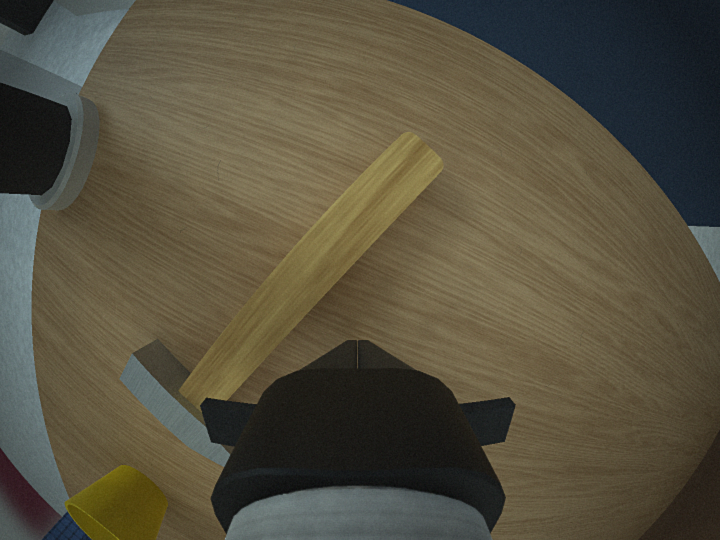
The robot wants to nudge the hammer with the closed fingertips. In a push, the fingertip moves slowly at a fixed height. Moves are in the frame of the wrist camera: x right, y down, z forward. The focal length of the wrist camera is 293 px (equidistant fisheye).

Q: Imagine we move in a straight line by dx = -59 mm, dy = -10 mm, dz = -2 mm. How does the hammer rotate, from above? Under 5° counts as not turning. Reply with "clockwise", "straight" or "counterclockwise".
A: counterclockwise

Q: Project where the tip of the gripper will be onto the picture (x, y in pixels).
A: [240, 333]

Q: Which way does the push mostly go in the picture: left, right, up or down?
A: left

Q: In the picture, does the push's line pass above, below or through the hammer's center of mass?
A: Above it
